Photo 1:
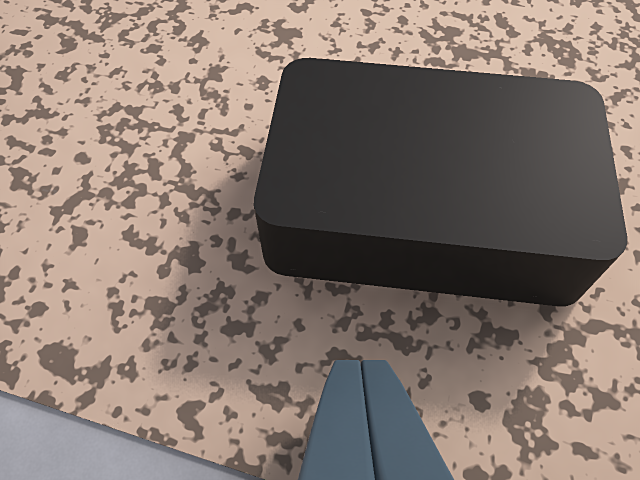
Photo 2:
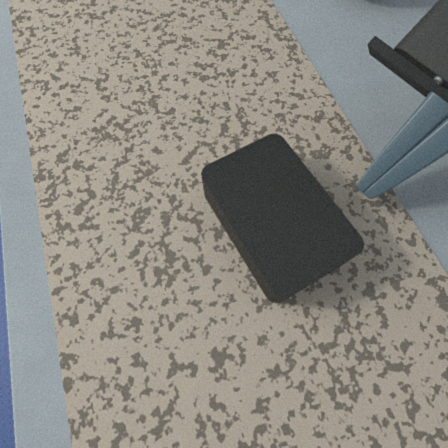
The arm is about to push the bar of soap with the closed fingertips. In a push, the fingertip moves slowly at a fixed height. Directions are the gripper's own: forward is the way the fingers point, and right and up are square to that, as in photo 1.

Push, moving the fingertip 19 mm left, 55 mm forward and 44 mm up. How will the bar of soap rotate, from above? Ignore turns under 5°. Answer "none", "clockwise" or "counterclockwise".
clockwise

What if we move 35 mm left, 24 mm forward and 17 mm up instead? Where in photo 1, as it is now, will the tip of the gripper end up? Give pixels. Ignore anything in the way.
[222, 262]

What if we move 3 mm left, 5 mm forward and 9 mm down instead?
[346, 388]
